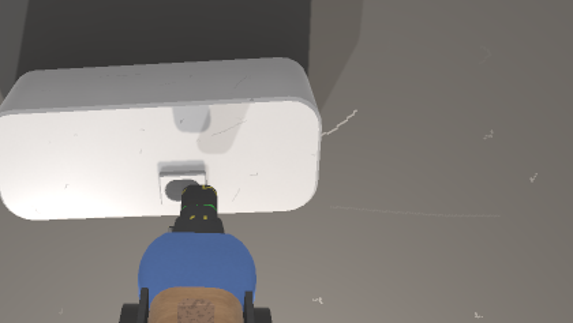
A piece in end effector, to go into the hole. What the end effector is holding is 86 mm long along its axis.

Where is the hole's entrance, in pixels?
(183, 190)
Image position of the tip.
(199, 194)
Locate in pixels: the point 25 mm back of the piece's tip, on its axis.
(198, 238)
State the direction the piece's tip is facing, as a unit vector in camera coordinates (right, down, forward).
[0.04, -0.58, 0.82]
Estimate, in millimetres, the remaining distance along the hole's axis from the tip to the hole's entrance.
8.1 mm
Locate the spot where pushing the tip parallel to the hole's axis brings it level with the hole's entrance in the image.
(199, 181)
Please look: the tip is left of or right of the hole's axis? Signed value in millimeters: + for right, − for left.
4.8
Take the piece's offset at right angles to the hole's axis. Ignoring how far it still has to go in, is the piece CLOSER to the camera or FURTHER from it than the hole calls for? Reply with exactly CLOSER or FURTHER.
CLOSER
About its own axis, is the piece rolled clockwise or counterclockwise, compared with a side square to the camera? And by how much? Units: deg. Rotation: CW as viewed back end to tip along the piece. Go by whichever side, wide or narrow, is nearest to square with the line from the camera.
0°
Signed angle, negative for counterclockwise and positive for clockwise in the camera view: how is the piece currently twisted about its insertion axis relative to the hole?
4°
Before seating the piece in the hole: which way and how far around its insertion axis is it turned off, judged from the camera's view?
clockwise 4°
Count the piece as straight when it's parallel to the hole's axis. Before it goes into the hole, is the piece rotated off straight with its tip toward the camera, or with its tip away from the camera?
It's rotated with its tip away from the camera.
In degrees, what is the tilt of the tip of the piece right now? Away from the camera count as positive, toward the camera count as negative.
+2°
